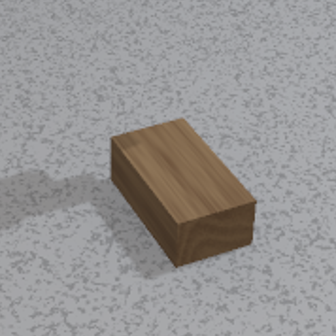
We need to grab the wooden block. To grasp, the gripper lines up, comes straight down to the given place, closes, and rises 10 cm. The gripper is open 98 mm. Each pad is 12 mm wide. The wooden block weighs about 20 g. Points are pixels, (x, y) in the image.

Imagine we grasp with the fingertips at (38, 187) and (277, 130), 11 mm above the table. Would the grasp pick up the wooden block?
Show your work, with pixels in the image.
Way in: clear.
The fingers overlap it by 9 mm from their tips.
Width at the pads: 30 mm
Once gripped, the pads press on it head-on.
Weight: about 20 g
Center of mass: (179, 189), 19 mm horizontally from the middle of where it's gripped
The pads can hold that.
Answer: Yes.
